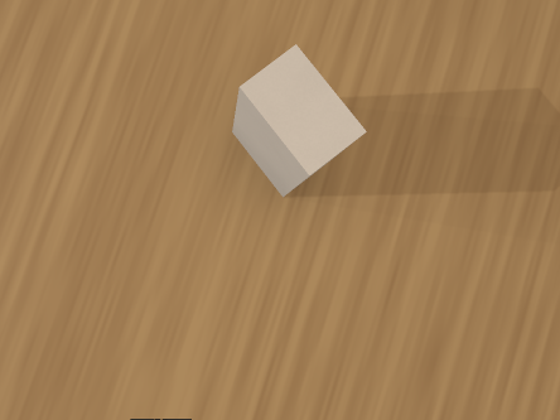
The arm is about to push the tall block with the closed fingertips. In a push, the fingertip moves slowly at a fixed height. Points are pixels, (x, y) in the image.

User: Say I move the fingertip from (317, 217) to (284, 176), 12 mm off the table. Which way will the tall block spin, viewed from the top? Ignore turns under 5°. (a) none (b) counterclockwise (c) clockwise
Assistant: c
